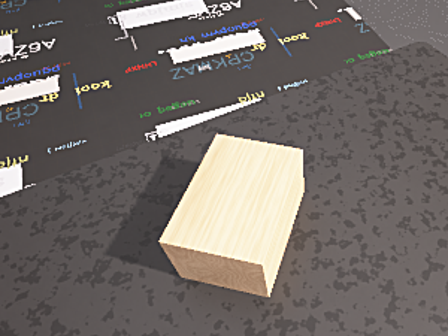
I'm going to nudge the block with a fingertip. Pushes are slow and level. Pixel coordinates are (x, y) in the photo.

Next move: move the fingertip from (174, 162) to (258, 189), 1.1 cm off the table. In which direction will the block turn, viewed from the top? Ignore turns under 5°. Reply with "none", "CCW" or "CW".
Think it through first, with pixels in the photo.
In the photo, it goes mostly right.
The center of mass is at (242, 213). Projected to the push's height, it's at (243, 220).
The push's line passes above the center of mass.
Pushing right, above the center of mass, turns it clockwise.
Answer: CW
